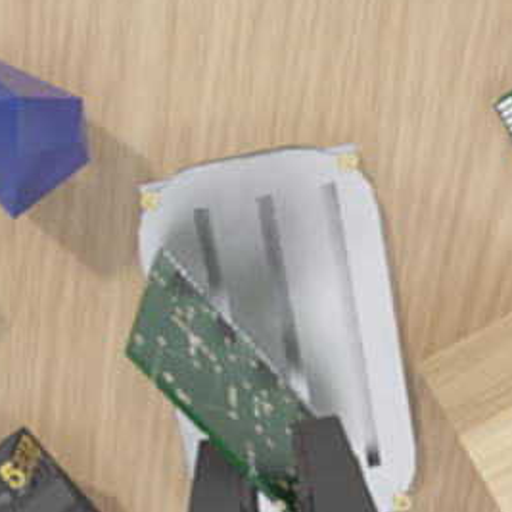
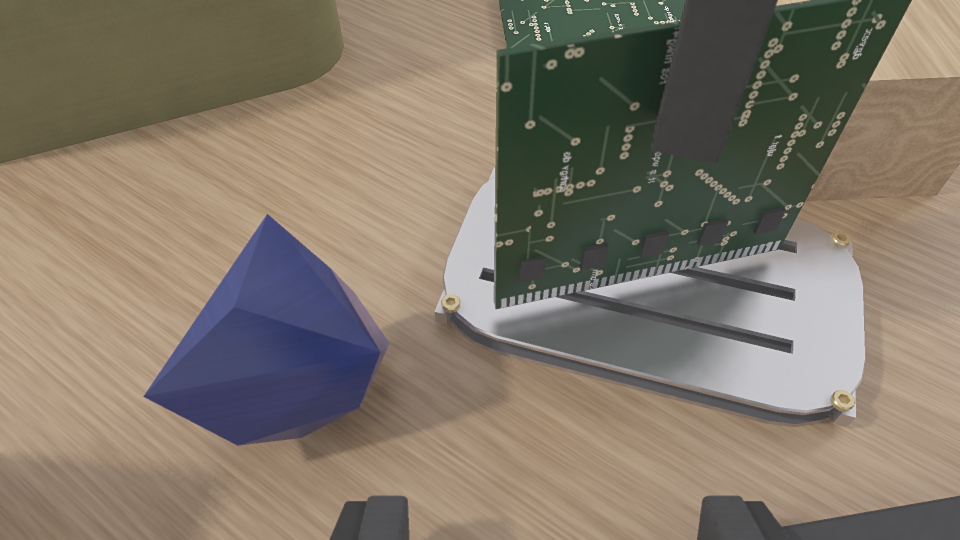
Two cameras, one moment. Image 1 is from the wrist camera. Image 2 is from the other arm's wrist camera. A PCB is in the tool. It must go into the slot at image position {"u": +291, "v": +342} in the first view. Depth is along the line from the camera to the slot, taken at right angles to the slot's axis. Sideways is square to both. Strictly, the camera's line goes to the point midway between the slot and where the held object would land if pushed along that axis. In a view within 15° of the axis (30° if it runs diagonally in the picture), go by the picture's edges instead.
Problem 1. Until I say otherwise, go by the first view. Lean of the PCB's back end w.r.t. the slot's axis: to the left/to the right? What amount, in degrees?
0.0°

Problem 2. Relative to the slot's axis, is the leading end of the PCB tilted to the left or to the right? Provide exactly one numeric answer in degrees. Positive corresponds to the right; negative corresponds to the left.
0.0

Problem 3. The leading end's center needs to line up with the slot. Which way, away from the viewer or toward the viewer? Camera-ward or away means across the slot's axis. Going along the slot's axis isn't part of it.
Toward

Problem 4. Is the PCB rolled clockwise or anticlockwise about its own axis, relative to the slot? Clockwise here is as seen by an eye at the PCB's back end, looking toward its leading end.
Anticlockwise

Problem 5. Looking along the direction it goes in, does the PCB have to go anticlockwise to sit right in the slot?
No

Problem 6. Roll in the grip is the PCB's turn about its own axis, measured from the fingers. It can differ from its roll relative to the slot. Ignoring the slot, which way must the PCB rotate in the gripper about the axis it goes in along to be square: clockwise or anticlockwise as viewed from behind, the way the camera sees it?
clockwise

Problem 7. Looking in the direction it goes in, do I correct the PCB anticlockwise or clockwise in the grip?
clockwise

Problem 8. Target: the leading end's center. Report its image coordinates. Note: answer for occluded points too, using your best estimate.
(260, 355)

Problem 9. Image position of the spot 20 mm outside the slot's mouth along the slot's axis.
(297, 373)

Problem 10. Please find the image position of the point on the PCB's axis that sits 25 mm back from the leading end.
(265, 397)

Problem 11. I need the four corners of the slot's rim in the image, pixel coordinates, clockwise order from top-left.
(255, 197), (271, 194), (323, 476), (309, 479)

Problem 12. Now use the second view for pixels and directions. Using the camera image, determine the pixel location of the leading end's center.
(640, 276)

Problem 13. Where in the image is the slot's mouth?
(640, 260)

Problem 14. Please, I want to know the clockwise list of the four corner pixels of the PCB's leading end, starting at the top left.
(499, 303), (770, 246), (774, 251), (501, 308)

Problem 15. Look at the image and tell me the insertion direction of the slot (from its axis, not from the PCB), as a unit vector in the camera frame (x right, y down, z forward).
[0.01, 0.61, 0.80]

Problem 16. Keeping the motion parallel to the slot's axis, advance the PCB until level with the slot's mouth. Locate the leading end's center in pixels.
(637, 285)

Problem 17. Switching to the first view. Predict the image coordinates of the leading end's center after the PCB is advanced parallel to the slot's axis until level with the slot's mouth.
(259, 350)
